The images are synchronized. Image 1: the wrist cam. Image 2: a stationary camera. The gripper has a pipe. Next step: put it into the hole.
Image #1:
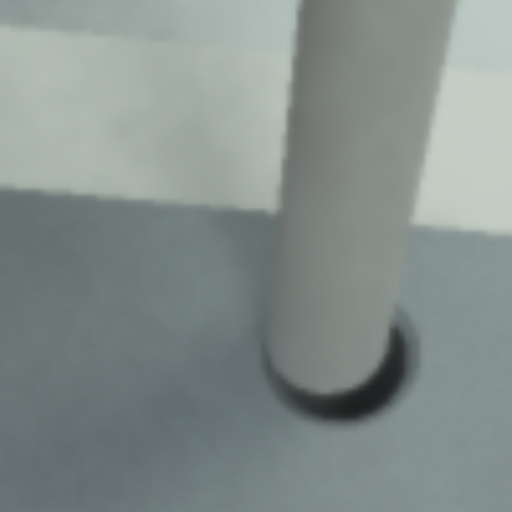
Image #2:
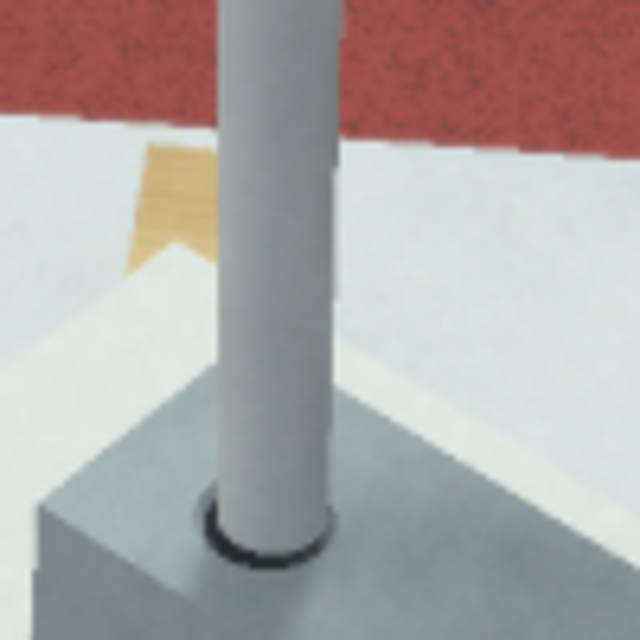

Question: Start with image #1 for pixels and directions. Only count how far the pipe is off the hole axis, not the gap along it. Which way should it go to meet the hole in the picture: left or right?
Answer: Right
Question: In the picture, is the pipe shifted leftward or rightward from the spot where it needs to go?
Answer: It's shifted leftward.
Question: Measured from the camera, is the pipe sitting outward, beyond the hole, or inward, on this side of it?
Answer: Outward
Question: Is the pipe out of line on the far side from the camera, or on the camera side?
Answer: On the far side from the camera, 0.9 mm.
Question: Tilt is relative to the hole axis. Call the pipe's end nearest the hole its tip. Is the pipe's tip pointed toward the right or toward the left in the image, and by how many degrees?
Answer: Toward the left, 4.4°
